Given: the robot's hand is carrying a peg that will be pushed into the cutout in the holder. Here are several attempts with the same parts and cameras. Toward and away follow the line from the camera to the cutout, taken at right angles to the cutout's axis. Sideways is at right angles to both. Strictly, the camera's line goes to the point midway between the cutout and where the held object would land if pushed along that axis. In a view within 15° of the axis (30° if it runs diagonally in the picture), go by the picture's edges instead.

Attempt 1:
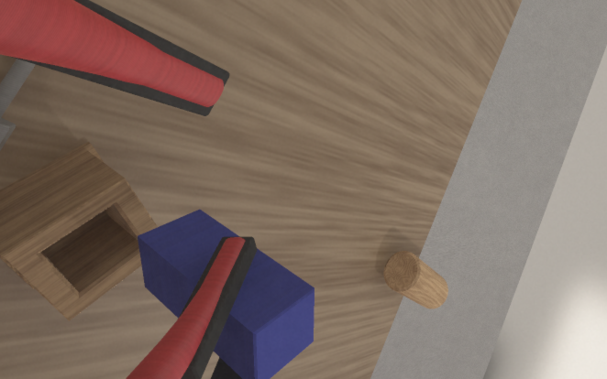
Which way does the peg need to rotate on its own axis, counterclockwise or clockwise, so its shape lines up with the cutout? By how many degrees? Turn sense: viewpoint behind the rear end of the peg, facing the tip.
counterclockwise, 19 degrees
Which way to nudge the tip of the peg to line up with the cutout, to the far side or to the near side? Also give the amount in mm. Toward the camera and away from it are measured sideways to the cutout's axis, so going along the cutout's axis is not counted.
near side, 6.9 mm
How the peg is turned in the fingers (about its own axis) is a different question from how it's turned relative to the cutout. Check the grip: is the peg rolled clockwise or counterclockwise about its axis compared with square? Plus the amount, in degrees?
clockwise, 11 degrees

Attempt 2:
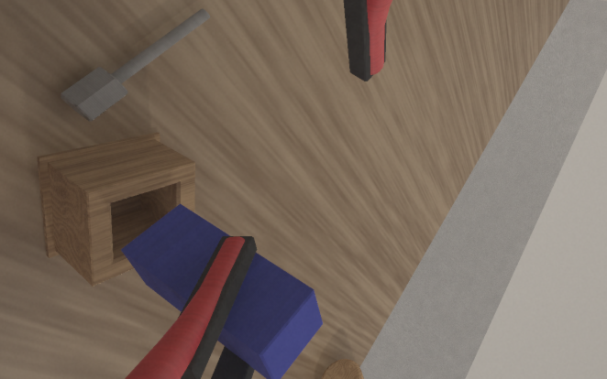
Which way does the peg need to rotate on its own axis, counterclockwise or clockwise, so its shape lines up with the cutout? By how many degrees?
clockwise, 23 degrees
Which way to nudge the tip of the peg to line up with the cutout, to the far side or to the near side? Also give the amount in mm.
far side, 2.0 mm
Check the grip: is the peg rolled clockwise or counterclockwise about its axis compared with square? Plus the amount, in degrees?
counterclockwise, 8 degrees

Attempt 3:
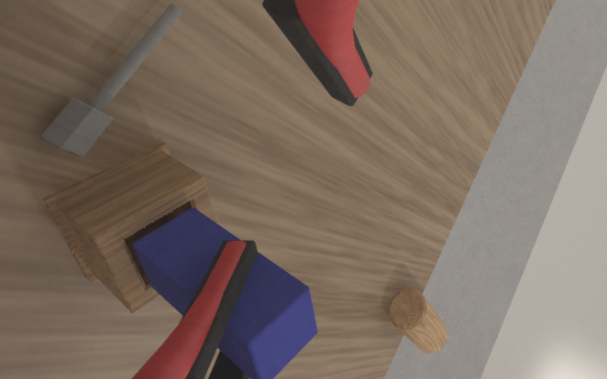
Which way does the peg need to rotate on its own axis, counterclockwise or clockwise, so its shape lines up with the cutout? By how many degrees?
0 degrees
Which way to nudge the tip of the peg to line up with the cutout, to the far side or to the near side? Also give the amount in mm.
0.0 mm
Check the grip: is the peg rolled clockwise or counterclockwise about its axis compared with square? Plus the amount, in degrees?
0 degrees

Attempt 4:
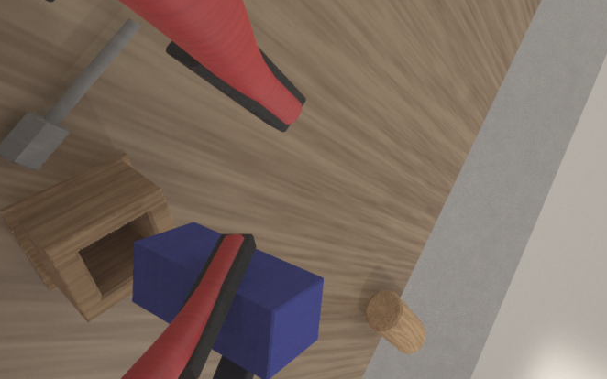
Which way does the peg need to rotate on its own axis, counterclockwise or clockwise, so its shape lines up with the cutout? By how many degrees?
counterclockwise, 22 degrees
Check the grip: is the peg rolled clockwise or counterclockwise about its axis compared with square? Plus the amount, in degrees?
clockwise, 22 degrees

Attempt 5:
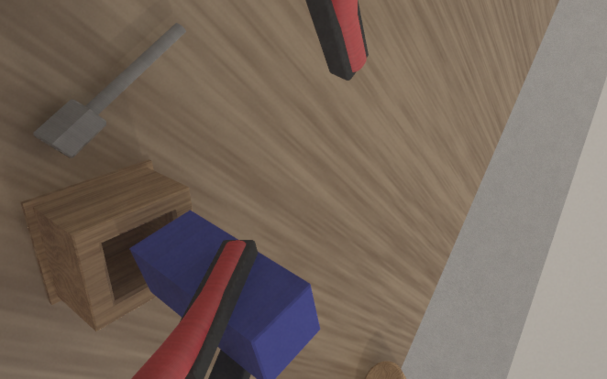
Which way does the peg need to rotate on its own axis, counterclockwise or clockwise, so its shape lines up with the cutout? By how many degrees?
clockwise, 11 degrees
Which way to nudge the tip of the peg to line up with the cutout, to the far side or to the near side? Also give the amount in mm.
near side, 3.1 mm
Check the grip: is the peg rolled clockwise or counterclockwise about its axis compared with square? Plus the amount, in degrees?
0 degrees
